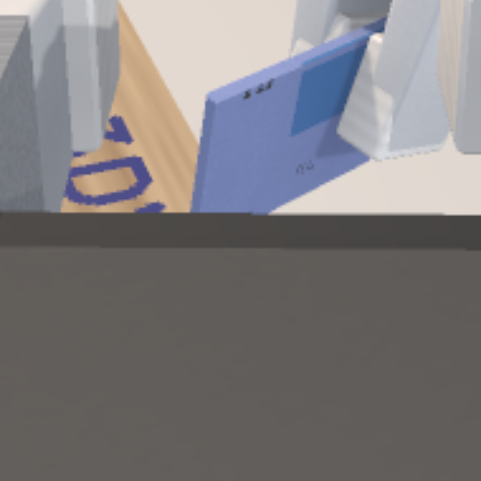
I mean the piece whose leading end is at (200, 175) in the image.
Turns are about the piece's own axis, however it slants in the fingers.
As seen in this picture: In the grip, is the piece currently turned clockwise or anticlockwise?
Clockwise
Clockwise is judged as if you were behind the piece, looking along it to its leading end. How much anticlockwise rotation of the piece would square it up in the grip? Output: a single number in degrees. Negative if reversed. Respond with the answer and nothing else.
-4.9
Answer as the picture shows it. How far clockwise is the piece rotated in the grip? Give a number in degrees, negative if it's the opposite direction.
+4.9
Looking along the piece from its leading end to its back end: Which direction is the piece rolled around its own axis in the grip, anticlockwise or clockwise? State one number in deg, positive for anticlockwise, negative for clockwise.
-4.9
